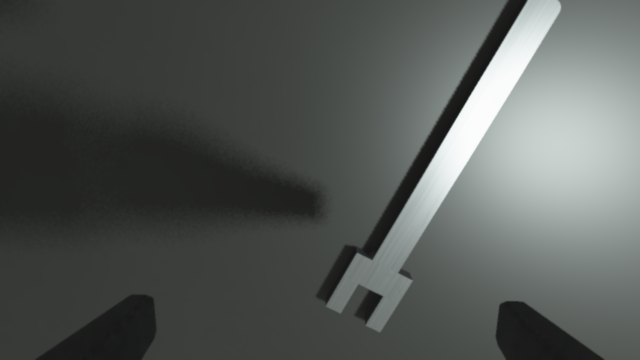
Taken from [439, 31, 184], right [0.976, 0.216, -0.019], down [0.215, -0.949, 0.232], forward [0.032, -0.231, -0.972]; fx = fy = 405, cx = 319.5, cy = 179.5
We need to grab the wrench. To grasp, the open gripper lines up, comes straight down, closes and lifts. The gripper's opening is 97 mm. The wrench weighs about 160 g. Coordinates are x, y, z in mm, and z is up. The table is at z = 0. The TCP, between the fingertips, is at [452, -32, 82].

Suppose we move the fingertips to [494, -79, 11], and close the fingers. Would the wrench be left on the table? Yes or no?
Yes

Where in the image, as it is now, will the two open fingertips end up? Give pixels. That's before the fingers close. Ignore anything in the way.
[287, 336] and [489, 340]

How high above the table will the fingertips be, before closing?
11 mm
